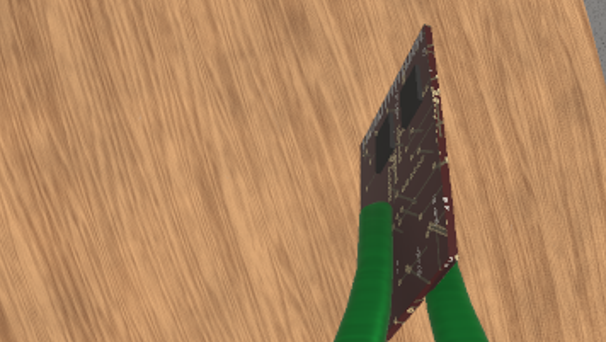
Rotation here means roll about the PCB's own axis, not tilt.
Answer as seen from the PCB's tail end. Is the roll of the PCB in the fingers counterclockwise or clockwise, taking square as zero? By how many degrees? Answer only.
Clockwise, 25°
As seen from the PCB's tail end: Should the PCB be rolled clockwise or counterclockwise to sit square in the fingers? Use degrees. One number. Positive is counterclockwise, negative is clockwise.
+25
